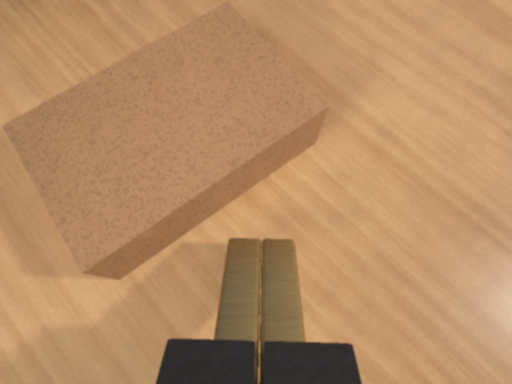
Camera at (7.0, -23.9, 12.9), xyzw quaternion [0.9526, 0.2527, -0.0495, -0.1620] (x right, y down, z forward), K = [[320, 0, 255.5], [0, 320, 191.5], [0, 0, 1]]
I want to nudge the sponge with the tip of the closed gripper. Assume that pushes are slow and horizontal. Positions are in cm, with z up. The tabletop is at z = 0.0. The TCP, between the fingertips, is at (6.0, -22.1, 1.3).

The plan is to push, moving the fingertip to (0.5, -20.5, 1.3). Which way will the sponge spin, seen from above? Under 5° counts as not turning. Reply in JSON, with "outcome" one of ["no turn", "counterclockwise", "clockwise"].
{"outcome": "clockwise"}

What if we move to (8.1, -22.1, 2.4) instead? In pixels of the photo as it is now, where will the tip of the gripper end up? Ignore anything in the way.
(318, 274)
